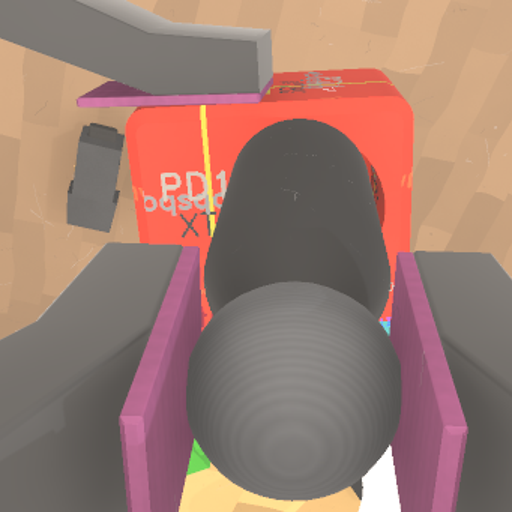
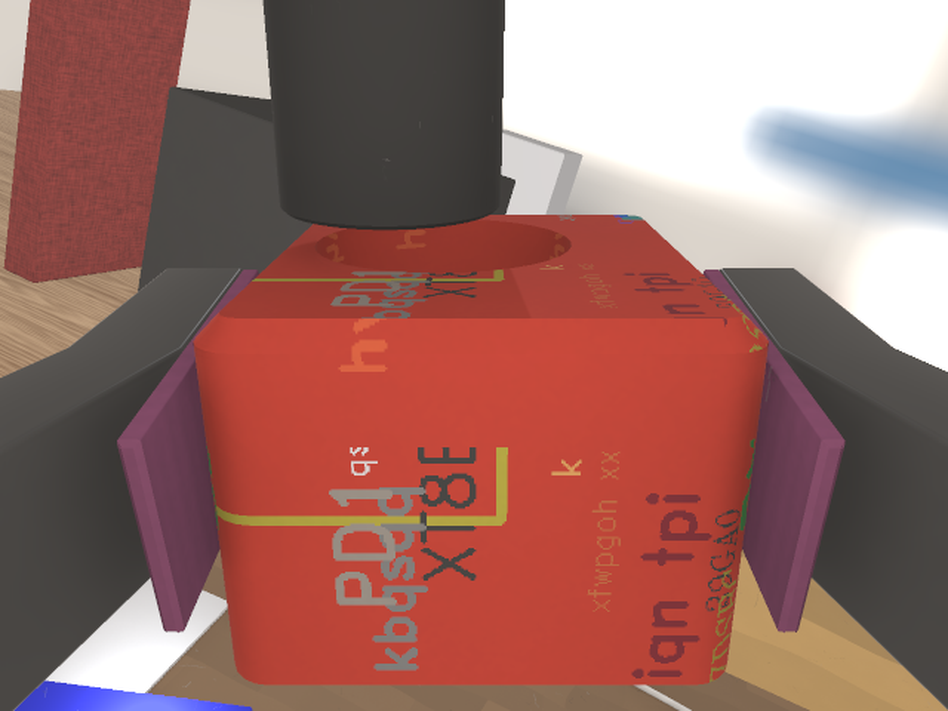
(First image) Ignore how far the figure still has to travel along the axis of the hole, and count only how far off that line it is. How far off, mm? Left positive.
0.6 mm
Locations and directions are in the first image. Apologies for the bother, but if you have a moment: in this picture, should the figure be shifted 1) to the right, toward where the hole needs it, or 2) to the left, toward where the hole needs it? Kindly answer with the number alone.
1
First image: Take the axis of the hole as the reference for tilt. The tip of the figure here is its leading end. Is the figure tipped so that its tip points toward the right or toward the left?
Its tip points toward the right.
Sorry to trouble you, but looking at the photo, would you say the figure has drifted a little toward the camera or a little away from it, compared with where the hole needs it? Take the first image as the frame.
toward
